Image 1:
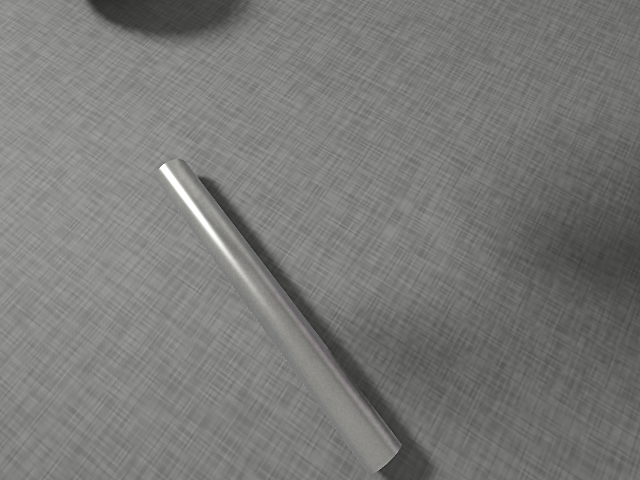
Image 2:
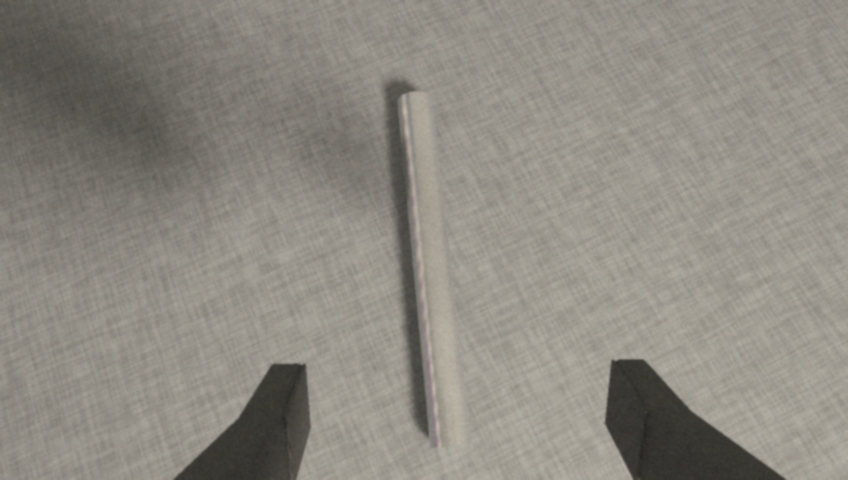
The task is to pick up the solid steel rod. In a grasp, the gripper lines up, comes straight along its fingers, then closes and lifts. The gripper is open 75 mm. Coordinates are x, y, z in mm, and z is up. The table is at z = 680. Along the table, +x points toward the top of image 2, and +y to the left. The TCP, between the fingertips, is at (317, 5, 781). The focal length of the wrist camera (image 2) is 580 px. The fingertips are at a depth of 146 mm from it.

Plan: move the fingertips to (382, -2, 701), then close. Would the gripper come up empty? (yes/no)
yes

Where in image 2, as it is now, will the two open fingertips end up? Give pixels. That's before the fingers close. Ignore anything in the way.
(369, 241) and (549, 239)

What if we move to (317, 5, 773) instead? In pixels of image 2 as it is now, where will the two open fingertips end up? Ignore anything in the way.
(314, 396) and (598, 393)

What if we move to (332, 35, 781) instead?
(197, 334) and (488, 331)

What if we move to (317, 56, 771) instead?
(125, 397) and (407, 393)
